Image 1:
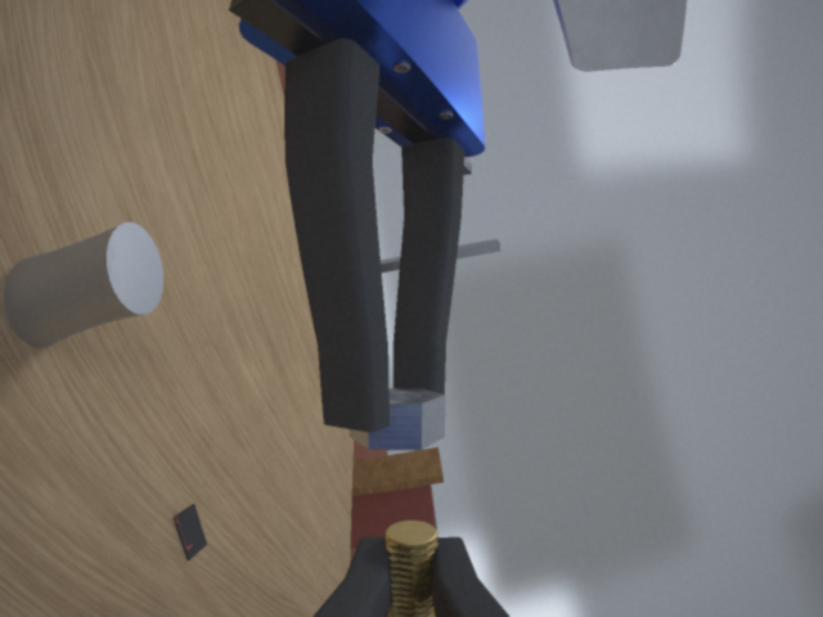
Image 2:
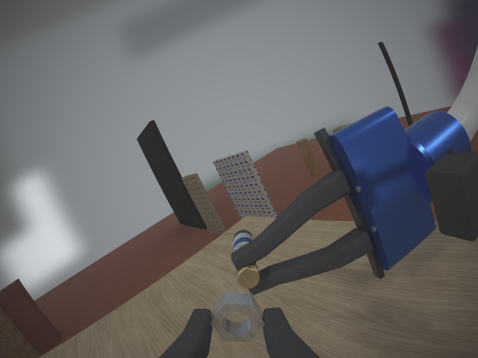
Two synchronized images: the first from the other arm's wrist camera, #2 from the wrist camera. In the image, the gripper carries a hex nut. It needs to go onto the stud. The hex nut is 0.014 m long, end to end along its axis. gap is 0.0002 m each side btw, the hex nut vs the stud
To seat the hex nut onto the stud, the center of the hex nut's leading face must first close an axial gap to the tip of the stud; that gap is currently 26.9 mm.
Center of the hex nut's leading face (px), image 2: (237, 311)
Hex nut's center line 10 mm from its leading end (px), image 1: (396, 406)
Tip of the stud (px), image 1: (411, 531)
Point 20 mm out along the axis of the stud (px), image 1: (411, 471)
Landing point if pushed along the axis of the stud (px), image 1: (397, 515)
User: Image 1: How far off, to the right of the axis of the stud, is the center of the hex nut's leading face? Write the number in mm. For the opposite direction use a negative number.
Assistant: -4.3
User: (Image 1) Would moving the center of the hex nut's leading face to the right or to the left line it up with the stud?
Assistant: Right
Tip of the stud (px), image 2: (248, 279)
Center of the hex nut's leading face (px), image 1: (396, 438)
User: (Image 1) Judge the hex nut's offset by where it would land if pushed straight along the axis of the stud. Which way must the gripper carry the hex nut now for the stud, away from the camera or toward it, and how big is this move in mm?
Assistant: Toward the camera, 11.1 mm.
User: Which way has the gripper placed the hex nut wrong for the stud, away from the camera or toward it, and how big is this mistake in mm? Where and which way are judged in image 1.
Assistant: Away from the camera, 11.1 mm.
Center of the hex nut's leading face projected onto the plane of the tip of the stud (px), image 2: (236, 290)
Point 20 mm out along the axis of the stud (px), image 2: (250, 292)
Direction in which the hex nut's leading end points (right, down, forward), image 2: [-0.02, -0.01, 1.00]
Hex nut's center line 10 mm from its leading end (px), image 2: (237, 320)
